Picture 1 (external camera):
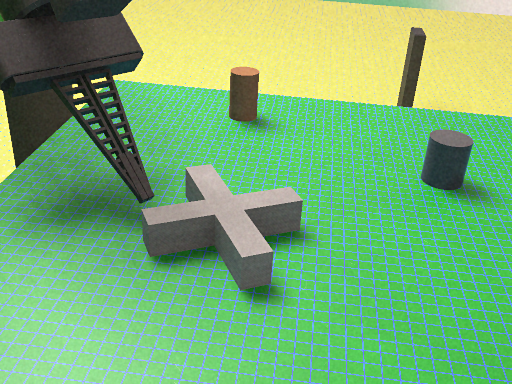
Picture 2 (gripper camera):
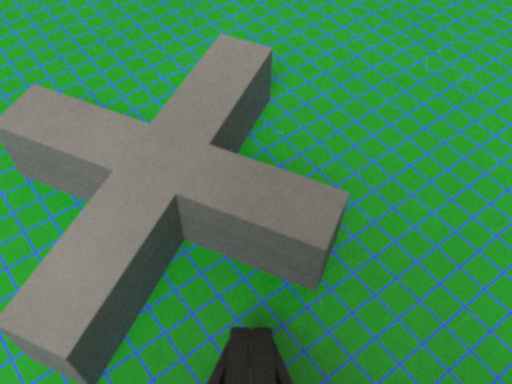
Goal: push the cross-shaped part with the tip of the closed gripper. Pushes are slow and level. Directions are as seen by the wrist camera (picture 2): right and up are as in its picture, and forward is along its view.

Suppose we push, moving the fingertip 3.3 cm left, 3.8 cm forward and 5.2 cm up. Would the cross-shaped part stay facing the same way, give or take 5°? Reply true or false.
true
